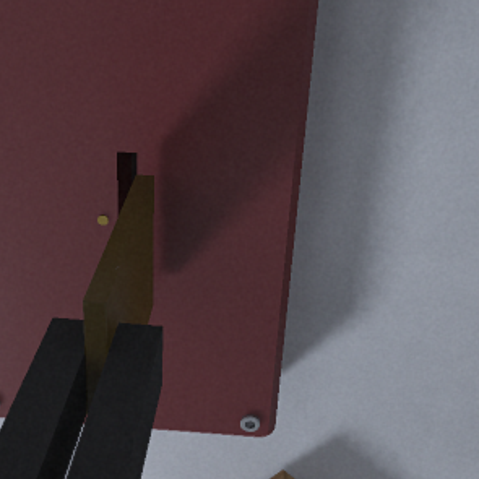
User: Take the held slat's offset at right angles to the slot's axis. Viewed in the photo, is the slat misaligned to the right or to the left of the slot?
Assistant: Right

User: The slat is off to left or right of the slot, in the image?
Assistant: Right

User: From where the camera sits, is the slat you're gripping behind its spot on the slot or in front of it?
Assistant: Behind

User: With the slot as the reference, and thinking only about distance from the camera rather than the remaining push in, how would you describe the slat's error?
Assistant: Further from the camera than the target

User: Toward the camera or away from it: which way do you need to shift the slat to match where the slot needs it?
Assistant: Toward
